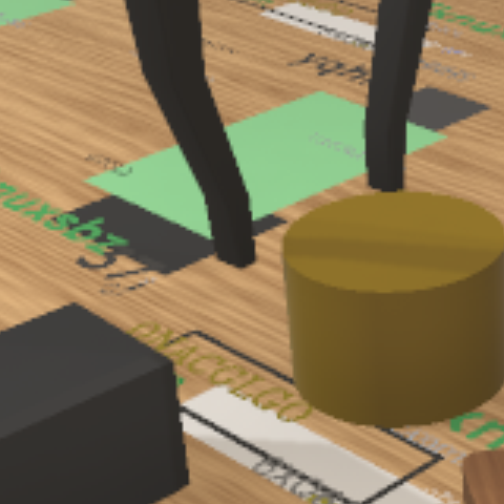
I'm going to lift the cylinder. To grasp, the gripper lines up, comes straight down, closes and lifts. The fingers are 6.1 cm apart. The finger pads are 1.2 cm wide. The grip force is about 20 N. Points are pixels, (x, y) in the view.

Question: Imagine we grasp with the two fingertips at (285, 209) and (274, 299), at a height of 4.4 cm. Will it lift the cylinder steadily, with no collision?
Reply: No.
